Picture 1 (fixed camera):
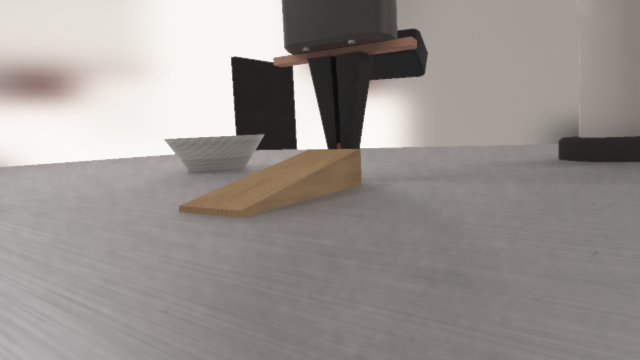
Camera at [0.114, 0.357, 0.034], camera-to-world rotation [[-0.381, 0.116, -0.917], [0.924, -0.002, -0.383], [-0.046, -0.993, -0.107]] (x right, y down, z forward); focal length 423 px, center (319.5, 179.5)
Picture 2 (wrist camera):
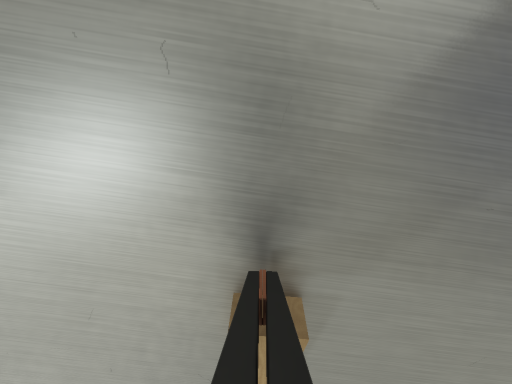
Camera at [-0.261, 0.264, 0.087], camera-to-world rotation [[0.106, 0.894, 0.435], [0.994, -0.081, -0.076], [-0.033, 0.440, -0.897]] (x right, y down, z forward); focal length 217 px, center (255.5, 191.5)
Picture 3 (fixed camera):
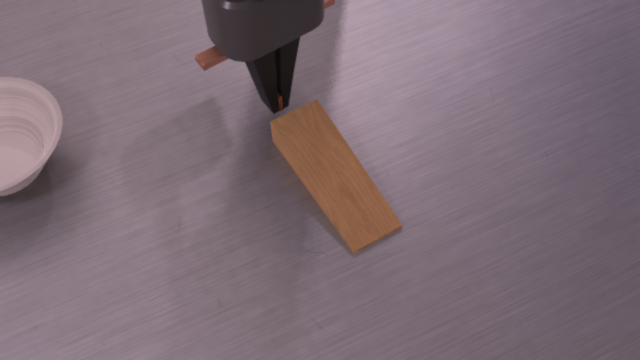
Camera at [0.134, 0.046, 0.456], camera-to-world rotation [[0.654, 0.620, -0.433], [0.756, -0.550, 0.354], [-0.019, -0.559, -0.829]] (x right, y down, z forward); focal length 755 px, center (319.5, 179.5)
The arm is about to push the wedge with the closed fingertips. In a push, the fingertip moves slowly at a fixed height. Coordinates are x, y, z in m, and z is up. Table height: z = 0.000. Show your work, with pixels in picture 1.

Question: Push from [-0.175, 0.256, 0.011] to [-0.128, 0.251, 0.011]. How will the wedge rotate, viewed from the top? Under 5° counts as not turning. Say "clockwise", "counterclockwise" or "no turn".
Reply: Center of mass: [299, 179]
Path: [344, 165] to [313, 171]
The line of the push goes through the center of mass.
That leaves almost no lever to turn it.
Answer: no turn
